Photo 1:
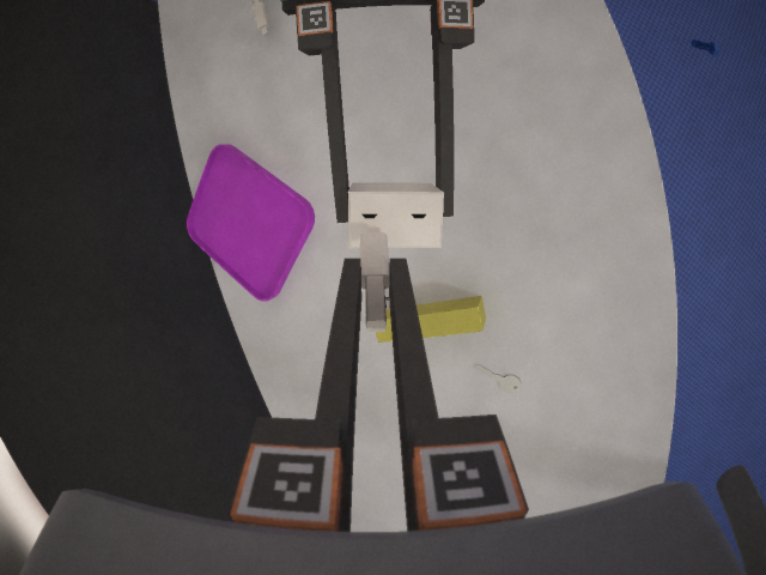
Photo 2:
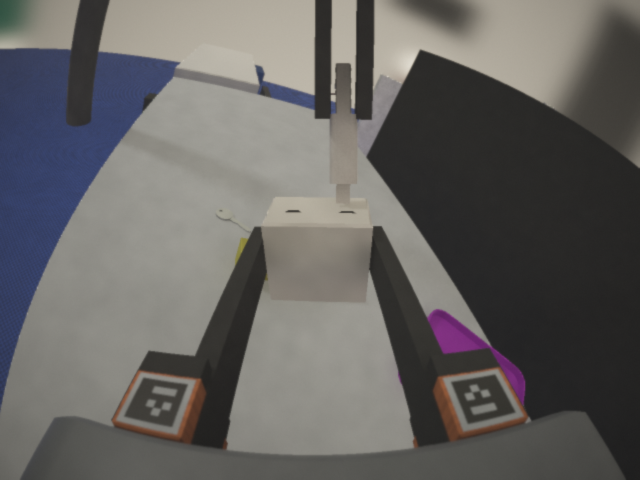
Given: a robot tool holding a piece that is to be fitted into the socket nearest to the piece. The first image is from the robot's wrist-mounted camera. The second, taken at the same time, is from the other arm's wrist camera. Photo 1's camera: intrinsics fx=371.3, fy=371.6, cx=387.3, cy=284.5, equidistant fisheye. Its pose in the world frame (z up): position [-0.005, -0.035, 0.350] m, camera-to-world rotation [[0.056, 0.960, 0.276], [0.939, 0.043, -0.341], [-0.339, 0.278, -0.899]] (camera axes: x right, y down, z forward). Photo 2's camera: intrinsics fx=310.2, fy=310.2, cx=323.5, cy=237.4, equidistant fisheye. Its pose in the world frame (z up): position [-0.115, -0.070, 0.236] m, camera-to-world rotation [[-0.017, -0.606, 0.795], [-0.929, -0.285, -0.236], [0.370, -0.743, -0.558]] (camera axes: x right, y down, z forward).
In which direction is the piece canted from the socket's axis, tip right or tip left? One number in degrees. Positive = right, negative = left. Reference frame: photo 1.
0

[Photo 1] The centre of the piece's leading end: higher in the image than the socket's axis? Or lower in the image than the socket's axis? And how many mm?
lower, 6.7 mm

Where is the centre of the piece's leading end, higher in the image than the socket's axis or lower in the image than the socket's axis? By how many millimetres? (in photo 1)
lower, 6.7 mm

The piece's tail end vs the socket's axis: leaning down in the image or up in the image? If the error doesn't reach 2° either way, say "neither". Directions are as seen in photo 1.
down

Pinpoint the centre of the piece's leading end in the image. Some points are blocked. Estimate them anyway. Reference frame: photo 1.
(373, 228)

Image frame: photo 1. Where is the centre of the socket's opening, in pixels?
(369, 216)

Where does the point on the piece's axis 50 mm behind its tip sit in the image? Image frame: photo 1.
(375, 289)

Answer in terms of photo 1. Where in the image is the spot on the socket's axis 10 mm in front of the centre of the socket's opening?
(369, 220)

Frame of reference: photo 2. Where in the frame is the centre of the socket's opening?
(347, 211)

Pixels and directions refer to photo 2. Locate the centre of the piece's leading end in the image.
(343, 203)

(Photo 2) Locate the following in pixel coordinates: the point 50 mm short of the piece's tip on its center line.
(343, 105)

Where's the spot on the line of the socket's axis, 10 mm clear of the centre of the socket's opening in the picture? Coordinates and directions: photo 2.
(347, 193)

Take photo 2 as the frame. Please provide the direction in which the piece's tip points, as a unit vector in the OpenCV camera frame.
[0.00, 0.97, 0.23]

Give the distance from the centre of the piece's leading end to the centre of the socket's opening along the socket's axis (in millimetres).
1.4 mm

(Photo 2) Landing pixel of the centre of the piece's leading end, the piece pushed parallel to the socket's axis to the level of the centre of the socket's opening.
(343, 206)

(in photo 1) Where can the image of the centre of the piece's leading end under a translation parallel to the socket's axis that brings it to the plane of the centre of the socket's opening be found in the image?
(373, 228)

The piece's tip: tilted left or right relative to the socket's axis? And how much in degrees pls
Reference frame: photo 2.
right, 1°

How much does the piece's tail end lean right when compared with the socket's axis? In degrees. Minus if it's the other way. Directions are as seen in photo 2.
-1
